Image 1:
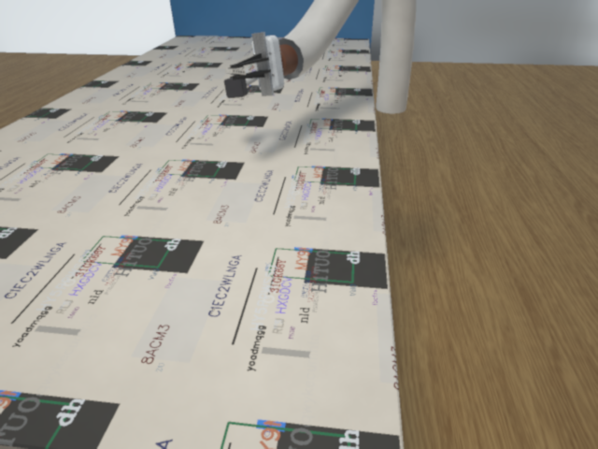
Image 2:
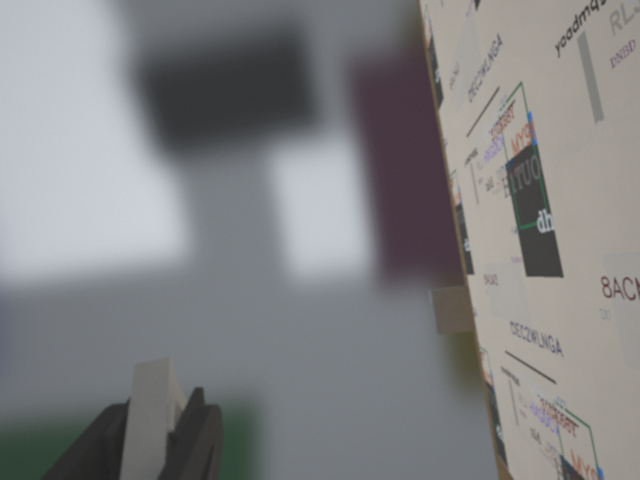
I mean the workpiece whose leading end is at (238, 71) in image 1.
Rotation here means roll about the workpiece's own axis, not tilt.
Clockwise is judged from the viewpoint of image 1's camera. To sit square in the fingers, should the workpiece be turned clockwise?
No

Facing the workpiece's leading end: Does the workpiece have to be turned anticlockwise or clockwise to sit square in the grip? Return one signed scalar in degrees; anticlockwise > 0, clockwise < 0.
15

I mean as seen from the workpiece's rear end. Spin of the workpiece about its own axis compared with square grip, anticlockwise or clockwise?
Anticlockwise
